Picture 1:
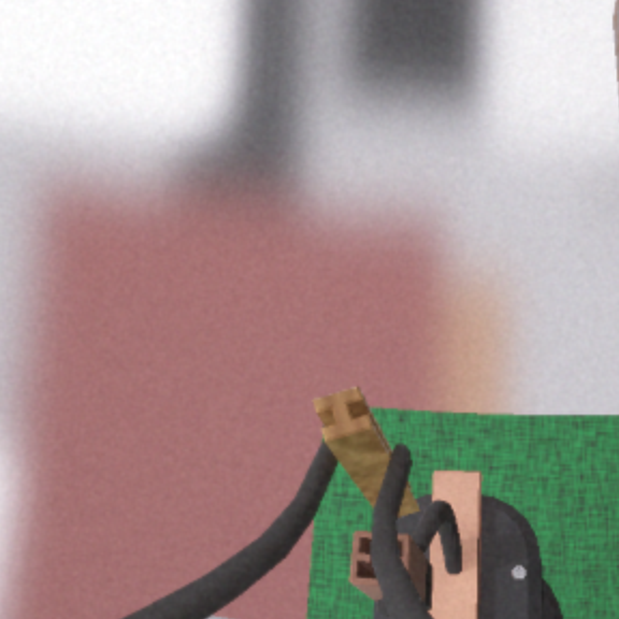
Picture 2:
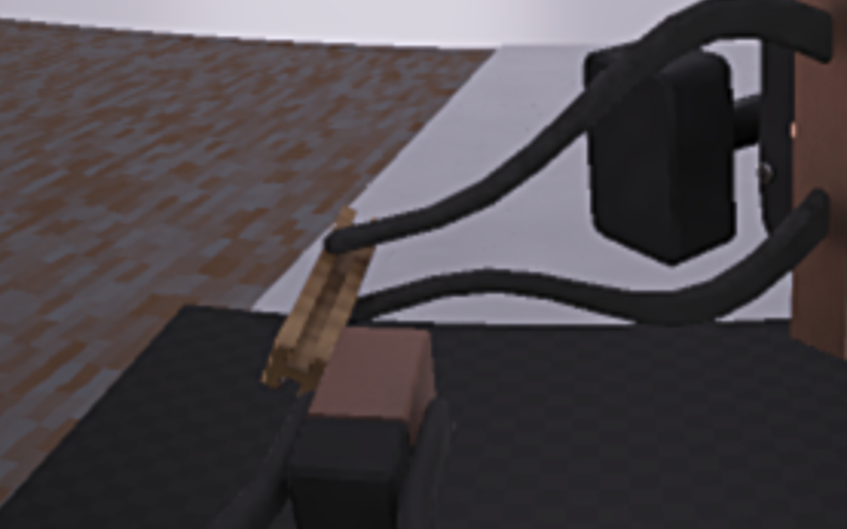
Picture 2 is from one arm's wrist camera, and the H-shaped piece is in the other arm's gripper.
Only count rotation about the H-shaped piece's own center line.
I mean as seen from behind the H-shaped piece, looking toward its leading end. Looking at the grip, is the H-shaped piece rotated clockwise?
no
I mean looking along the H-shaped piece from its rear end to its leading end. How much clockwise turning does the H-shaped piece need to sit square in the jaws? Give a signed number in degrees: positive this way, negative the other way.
+23
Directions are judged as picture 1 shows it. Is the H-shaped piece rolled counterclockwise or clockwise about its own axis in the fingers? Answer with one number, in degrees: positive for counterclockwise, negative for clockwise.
+23
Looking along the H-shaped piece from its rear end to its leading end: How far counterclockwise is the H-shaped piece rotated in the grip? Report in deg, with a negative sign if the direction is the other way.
+23
